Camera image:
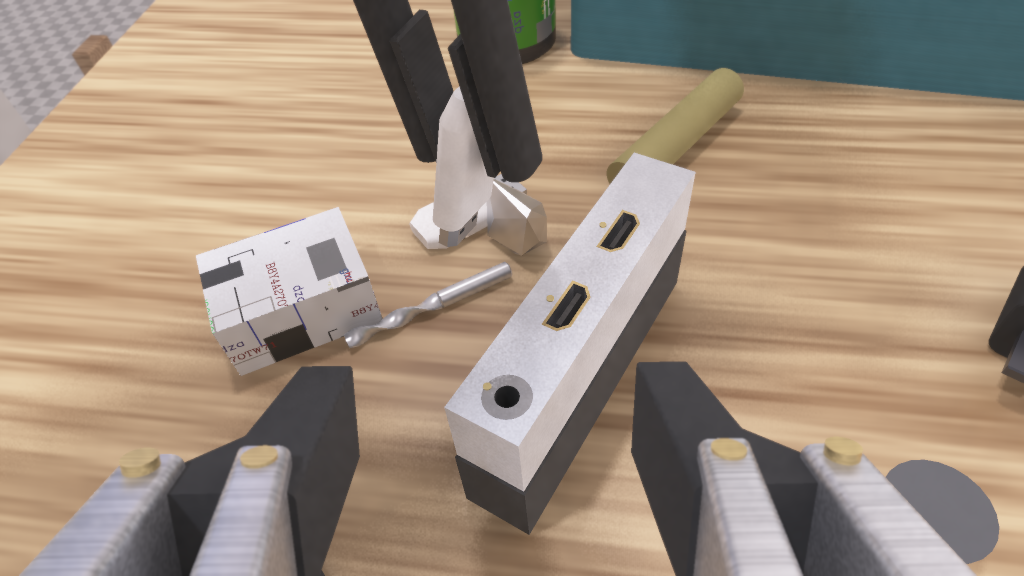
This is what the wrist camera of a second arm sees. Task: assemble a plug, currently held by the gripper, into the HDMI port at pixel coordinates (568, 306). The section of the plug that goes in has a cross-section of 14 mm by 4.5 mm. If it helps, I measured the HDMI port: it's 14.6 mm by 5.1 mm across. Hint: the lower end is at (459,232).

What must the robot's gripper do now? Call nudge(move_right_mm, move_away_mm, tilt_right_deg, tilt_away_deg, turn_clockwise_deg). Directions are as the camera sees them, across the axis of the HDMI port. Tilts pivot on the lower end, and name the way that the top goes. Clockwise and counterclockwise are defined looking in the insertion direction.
nudge(26.5, -26.0, -11, 0, 2)

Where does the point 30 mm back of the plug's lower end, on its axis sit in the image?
(469,142)

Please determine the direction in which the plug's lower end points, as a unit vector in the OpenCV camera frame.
[-0.14, 0.65, 0.75]

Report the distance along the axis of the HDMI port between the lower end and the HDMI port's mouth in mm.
3.9 mm

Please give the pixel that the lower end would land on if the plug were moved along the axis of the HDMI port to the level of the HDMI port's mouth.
(461,242)

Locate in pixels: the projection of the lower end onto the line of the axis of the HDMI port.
(569,297)

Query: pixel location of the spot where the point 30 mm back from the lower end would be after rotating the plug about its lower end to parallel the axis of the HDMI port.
(444,143)
